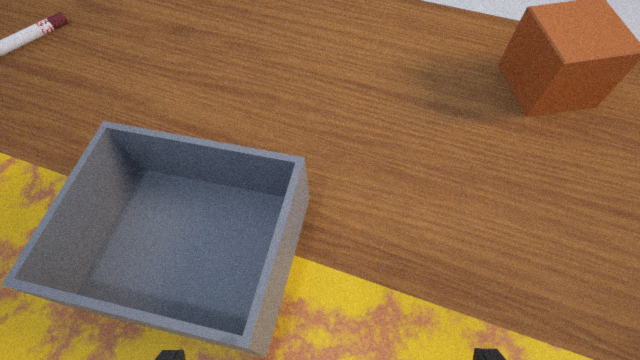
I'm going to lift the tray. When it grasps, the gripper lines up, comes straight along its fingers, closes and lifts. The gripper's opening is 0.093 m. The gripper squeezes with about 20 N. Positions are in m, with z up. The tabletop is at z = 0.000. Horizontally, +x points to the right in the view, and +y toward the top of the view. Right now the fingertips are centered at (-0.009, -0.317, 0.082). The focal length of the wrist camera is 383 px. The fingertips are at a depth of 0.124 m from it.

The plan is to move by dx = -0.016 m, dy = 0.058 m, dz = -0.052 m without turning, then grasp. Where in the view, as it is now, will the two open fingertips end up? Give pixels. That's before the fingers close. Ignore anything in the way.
(207, 242) and (386, 240)

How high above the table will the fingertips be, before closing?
0.030 m

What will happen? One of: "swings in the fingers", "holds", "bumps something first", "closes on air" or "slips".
holds
